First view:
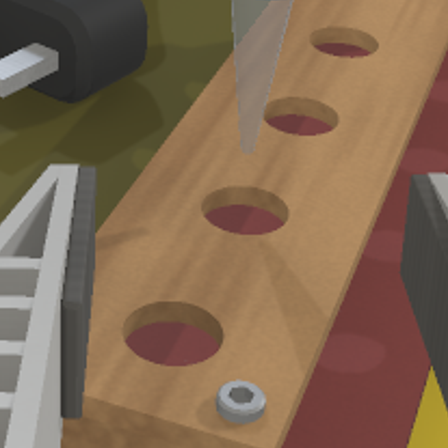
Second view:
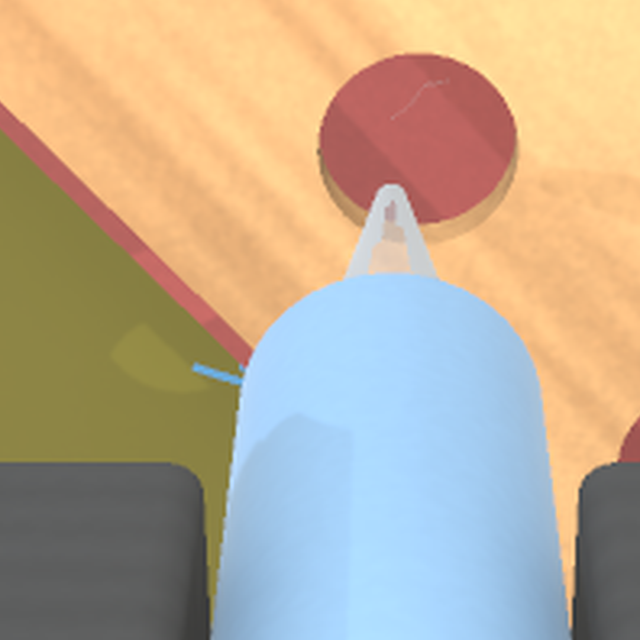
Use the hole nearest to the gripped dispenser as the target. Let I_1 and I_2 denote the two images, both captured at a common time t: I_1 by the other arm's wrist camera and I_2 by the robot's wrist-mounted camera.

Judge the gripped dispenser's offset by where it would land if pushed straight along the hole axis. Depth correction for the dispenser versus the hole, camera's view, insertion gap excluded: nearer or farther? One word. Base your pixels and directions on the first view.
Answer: nearer
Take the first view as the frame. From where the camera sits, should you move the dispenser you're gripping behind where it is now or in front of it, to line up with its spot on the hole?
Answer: In front
